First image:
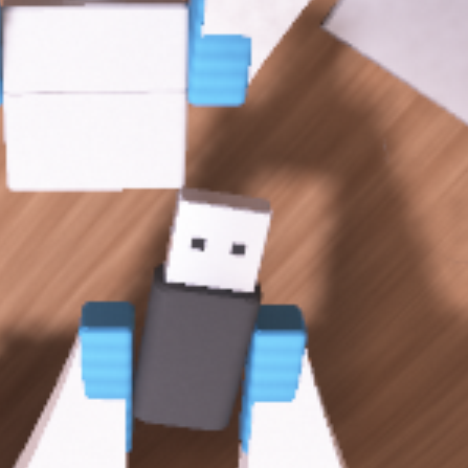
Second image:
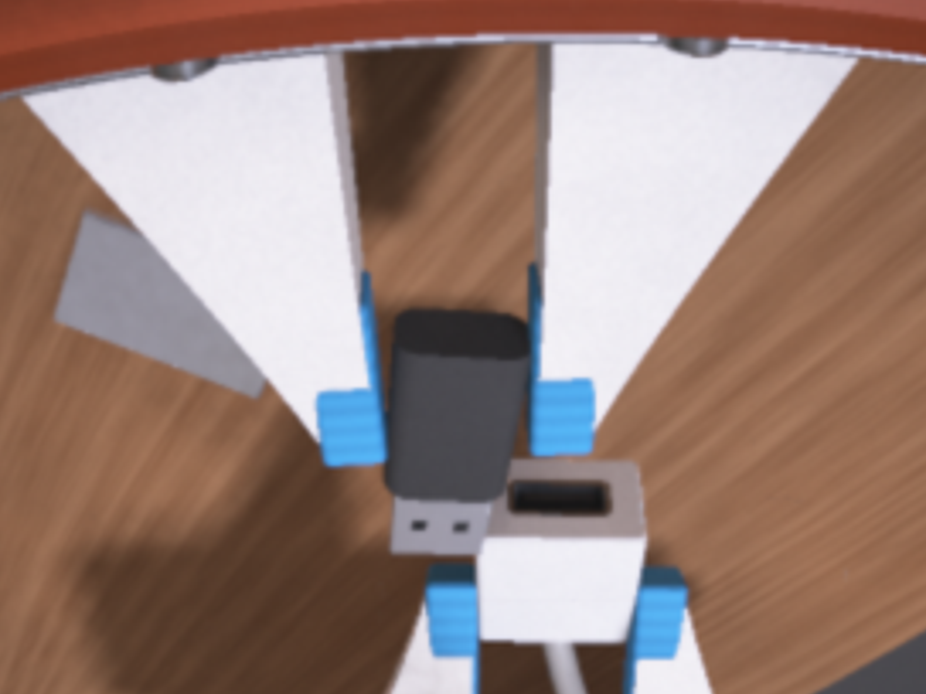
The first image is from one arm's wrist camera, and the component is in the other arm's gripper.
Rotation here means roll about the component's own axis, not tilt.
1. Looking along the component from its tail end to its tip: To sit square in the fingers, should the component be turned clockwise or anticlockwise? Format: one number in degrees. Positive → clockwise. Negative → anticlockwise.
0
